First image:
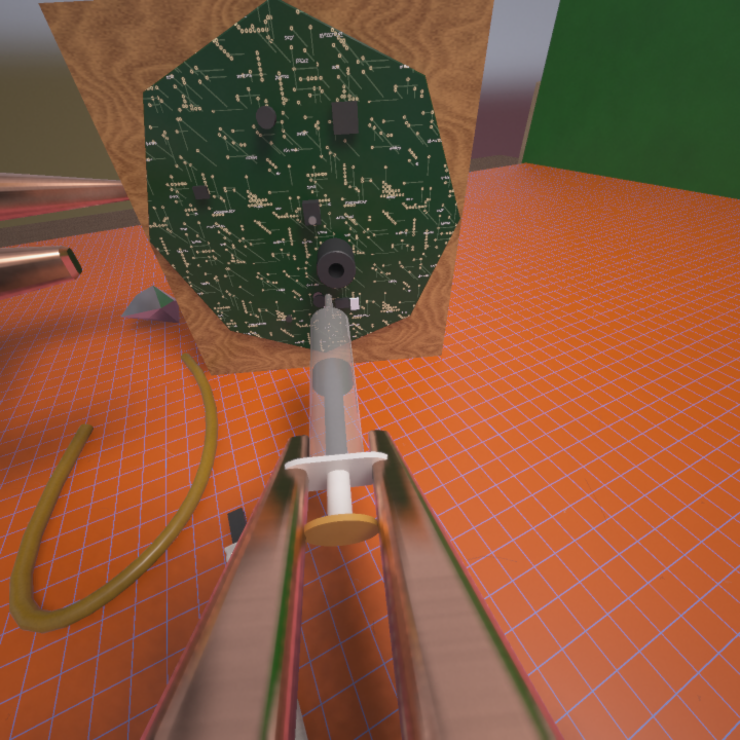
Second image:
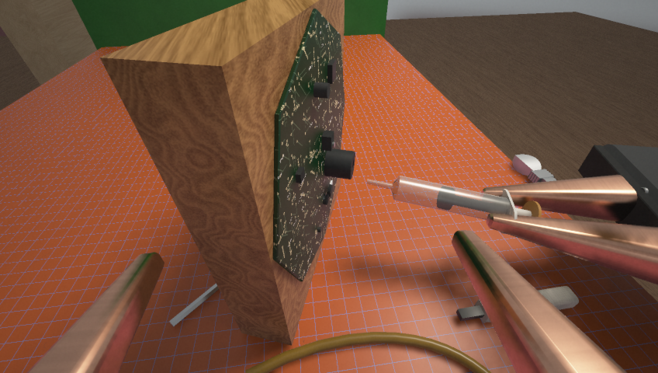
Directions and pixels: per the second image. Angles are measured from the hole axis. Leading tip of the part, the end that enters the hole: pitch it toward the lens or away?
Away

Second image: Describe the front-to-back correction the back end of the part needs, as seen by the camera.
Leaning toward the camera

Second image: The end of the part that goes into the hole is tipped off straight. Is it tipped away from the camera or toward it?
toward

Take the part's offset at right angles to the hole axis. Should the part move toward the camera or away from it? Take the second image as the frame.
toward

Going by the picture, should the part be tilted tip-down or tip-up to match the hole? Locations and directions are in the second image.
tip-down

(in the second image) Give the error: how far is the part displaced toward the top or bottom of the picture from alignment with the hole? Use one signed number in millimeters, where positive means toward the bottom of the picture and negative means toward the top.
+8.7 mm

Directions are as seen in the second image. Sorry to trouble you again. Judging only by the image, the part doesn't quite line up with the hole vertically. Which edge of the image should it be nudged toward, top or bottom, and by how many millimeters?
Top, 8.7 mm
